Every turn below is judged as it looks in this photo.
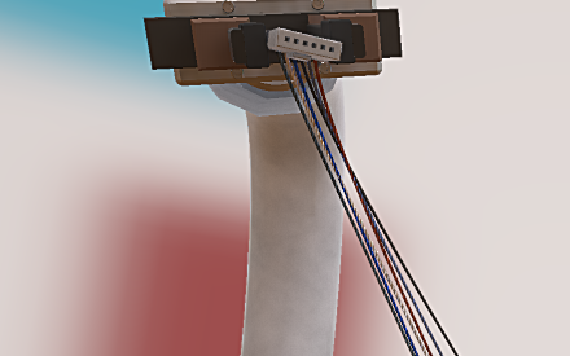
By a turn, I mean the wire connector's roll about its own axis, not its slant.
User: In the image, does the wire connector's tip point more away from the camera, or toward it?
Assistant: Toward
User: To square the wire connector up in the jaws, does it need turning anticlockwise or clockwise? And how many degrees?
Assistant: Anticlockwise, 15.4 deg
